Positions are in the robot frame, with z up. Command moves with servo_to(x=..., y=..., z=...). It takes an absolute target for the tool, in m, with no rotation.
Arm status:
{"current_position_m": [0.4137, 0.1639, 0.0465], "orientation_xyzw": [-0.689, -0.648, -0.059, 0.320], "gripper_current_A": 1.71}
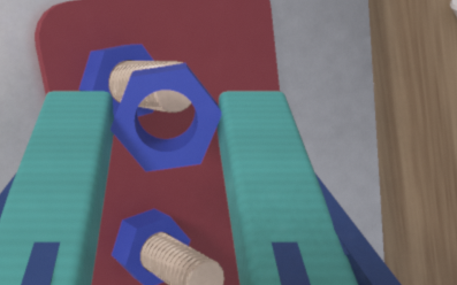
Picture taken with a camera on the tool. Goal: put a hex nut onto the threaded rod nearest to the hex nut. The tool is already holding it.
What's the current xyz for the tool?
[0.4137, 0.1639, 0.0465]
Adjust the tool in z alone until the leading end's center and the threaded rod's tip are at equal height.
servo_to(x=0.4137, y=0.1639, z=0.0413)
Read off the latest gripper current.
1.71 A
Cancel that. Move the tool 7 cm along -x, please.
servo_to(x=0.3437, y=0.1639, z=0.0465)
